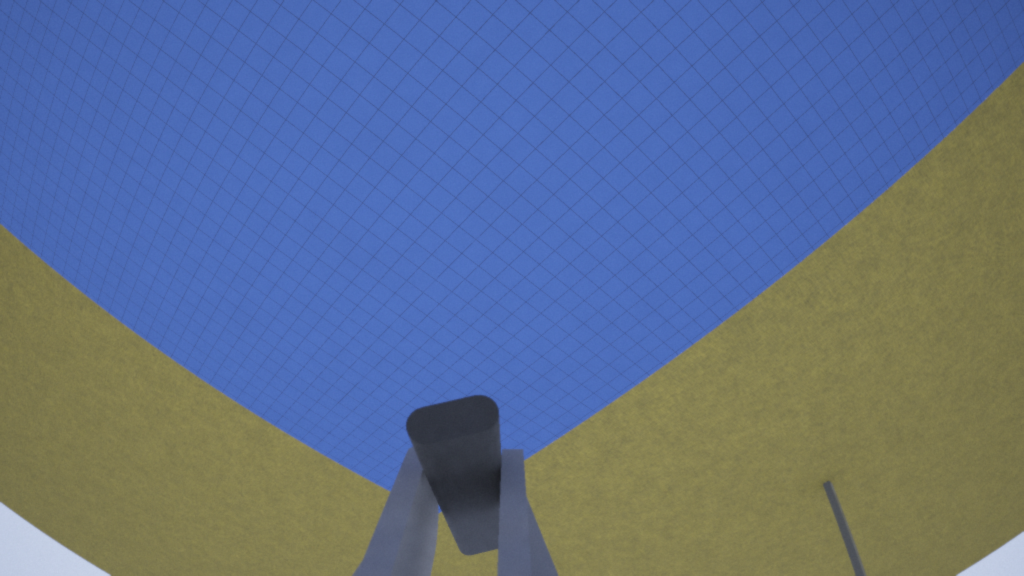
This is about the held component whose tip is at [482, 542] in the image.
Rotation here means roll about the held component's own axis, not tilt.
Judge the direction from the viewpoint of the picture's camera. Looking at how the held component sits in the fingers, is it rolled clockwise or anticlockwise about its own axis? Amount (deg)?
anticlockwise, 15.1 deg
